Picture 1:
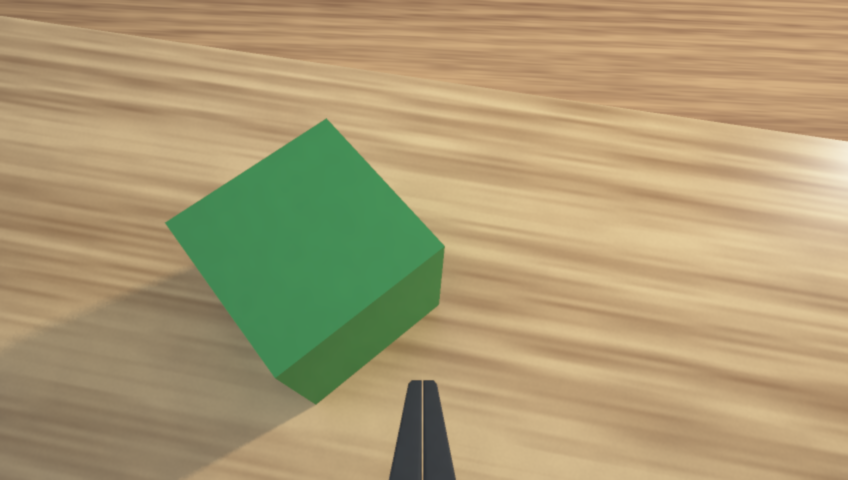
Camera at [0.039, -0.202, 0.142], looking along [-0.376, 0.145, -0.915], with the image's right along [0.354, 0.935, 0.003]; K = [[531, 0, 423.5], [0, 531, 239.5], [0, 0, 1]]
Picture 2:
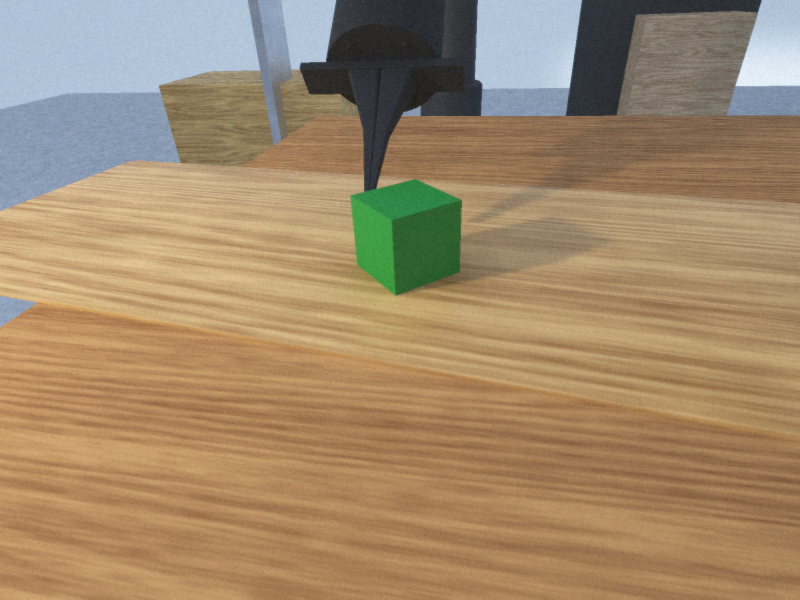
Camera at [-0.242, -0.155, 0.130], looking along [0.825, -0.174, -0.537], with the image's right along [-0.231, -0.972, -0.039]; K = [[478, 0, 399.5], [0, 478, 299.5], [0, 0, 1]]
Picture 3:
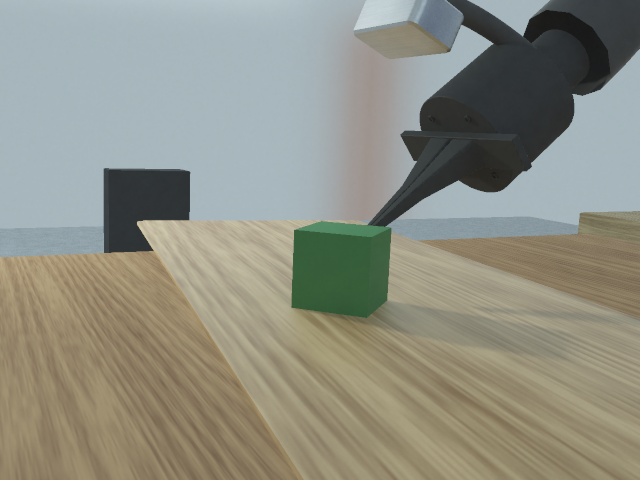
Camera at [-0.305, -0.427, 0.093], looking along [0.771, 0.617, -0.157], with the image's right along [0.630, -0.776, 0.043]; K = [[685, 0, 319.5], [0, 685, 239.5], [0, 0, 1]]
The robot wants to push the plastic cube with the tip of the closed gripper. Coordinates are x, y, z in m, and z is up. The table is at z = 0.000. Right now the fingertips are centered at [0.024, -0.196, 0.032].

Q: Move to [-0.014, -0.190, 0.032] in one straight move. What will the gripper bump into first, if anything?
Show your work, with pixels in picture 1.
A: Path of the gripper's tip: [422, 385] to [388, 216]
Height above the table: 0.032 m to 0.032 m
After 0.019 m, a finger hits the plastic cube at [396, 294].
Answer: The plastic cube
